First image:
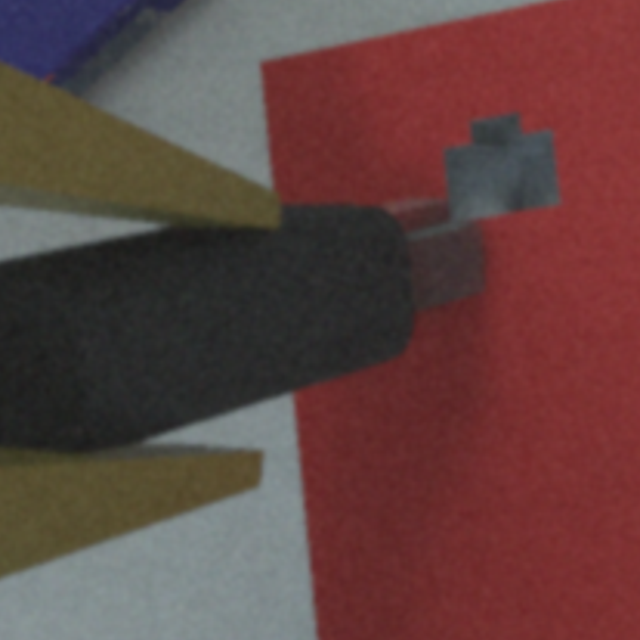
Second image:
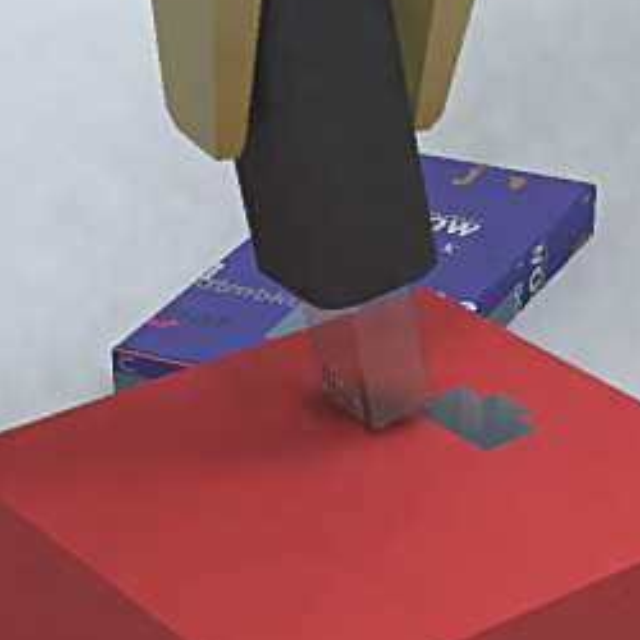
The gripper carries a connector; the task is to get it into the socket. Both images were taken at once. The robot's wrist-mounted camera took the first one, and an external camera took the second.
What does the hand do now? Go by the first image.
Swing the connector's tail end 10 degrees up in the image and 5 degrees towards the camera, pivoting on its tip. Roll it 9 degrees counterclockwise, as seen from its tail end. Shift the connector 8 mm up in the image and 6 mm towards the camera. Then slide it straight in.

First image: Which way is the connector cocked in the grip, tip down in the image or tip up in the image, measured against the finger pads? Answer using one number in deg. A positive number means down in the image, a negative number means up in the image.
-13
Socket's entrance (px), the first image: (500, 176)
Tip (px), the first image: (436, 255)
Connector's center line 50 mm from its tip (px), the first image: (42, 357)
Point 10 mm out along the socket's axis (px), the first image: (446, 171)
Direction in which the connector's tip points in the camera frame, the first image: [0.49, -0.13, 0.86]
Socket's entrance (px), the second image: (472, 418)
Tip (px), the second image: (374, 399)
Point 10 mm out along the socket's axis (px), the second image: (475, 329)
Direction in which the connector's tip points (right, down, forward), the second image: [0.20, 0.84, 0.51]
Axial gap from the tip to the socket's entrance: 1 mm
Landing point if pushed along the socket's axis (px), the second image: (374, 409)
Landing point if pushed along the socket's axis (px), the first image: (442, 255)
